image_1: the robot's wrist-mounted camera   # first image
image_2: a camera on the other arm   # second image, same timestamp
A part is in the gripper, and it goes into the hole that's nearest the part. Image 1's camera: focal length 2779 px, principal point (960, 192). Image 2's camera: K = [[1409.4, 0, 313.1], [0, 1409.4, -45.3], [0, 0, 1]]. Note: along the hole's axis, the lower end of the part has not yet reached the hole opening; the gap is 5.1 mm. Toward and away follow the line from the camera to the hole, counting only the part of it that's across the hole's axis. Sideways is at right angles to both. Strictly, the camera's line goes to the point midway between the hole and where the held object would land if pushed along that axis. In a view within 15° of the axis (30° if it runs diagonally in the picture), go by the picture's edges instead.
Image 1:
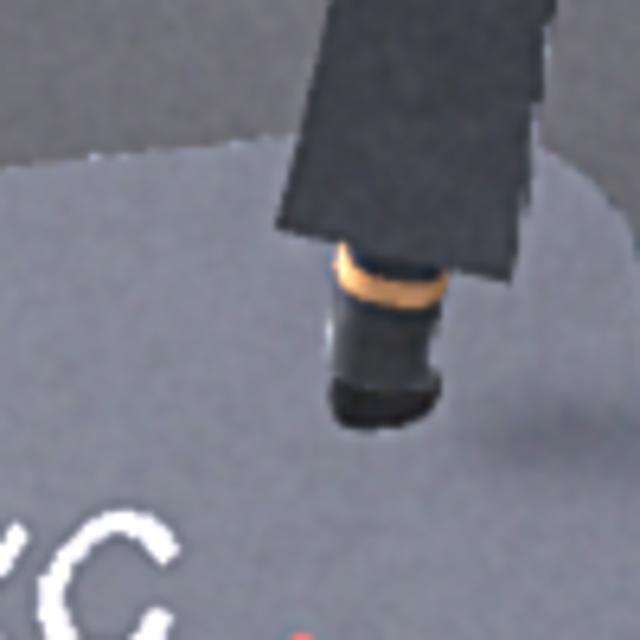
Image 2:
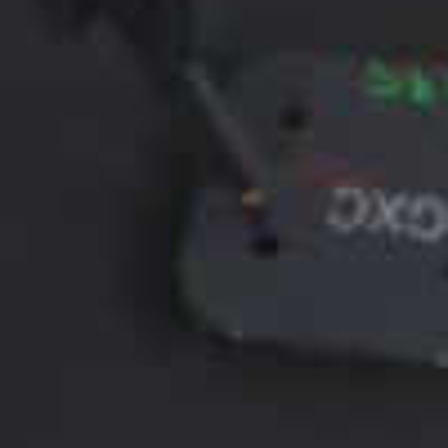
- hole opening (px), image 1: (384, 391)
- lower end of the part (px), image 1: (376, 362)
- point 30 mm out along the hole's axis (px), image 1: (241, 19)
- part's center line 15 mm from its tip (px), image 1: (410, 181)
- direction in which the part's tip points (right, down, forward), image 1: [-0.26, 0.59, 0.76]
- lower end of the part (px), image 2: (261, 220)
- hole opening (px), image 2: (264, 243)
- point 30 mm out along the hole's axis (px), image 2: (256, 141)
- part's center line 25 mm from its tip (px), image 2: (210, 131)
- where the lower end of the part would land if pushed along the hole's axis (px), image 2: (262, 236)
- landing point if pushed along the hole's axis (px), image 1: (396, 415)

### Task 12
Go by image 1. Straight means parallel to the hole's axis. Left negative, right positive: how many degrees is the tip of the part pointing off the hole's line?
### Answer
-16.5°

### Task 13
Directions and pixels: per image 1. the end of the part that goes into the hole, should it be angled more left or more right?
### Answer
right

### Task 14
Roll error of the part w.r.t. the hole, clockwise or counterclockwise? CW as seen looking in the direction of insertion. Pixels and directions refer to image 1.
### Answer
clockwise

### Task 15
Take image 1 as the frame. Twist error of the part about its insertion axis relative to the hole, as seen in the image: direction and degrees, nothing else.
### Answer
clockwise 12.1°

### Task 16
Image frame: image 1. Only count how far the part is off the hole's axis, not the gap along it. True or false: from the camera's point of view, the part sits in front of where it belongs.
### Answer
True

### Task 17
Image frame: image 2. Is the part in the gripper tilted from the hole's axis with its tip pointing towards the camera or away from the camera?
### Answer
towards

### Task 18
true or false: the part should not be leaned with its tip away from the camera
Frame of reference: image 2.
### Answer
false

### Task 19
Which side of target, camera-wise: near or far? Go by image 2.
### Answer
Far.
